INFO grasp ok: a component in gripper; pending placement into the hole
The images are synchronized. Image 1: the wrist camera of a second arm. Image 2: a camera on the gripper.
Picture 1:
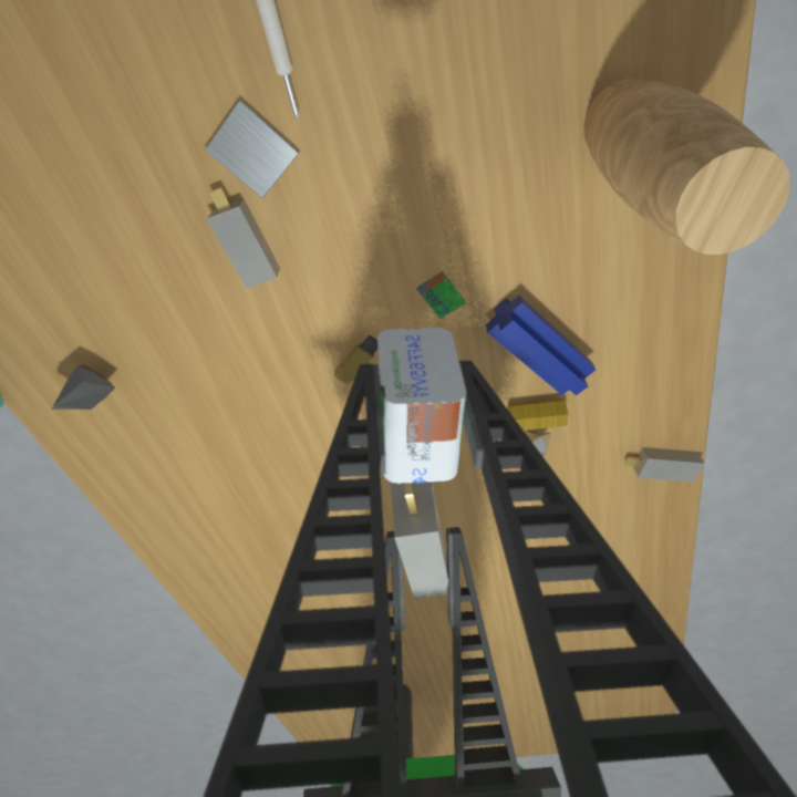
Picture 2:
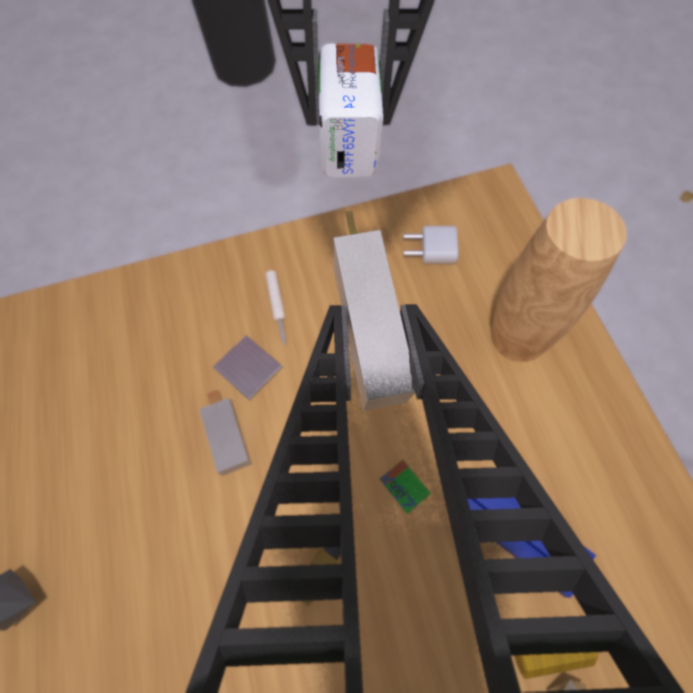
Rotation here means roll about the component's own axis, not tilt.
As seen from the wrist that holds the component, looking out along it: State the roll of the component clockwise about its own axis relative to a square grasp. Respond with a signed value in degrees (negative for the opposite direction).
0
